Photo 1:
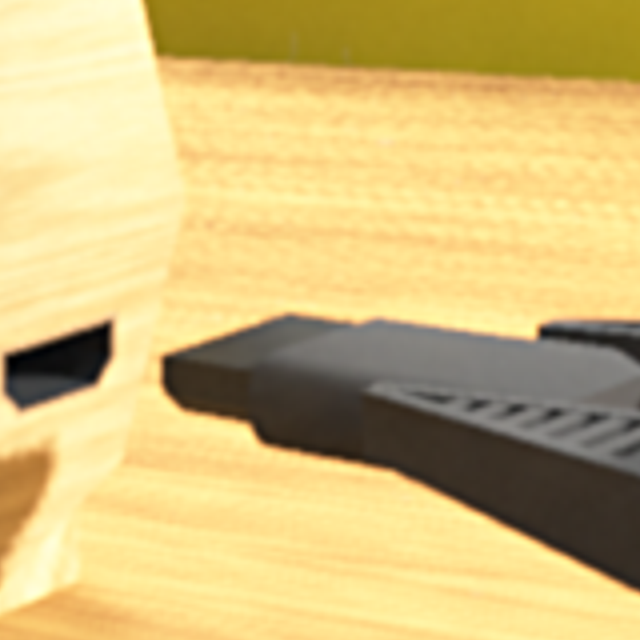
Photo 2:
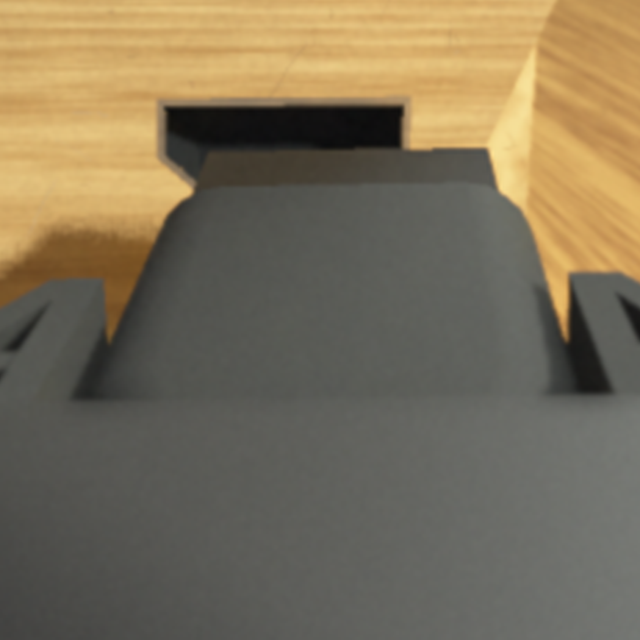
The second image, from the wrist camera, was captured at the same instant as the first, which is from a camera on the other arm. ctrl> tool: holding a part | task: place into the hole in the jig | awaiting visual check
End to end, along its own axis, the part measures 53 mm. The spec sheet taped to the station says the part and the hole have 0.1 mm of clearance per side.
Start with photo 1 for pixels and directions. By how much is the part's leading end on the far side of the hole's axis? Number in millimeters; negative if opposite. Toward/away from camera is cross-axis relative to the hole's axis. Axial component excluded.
2.9
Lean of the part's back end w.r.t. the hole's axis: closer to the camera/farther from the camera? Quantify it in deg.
Closer, 8°
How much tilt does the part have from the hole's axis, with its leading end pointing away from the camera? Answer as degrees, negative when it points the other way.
8
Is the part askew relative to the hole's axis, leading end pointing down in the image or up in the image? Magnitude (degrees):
0°
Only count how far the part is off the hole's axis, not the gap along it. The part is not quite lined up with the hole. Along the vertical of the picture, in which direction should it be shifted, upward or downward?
Downward
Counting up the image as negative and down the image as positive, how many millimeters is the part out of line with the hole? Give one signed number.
-3.9 mm
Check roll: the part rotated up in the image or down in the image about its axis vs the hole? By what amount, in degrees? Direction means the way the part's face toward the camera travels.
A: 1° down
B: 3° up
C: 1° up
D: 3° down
D
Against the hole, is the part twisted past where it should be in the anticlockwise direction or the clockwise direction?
anticlockwise
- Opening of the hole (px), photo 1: (59, 366)
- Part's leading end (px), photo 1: (224, 364)
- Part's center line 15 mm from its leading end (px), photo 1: (322, 380)
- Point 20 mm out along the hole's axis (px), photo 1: (191, 391)
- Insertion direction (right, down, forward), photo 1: [-0.73, -0.19, 0.66]
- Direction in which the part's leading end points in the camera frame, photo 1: [-0.63, -0.18, 0.75]
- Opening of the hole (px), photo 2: (284, 145)
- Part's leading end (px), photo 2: (349, 195)
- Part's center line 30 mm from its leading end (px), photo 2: (339, 338)
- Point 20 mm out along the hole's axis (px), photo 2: (300, 219)
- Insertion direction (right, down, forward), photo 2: [-0.10, -0.25, 0.96]
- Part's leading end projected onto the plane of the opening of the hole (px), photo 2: (324, 117)
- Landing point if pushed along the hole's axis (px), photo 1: (78, 339)
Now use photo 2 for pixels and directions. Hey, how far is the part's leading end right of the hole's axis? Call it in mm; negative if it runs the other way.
4.6
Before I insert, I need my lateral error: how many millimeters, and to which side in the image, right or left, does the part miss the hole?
4.6 mm, right
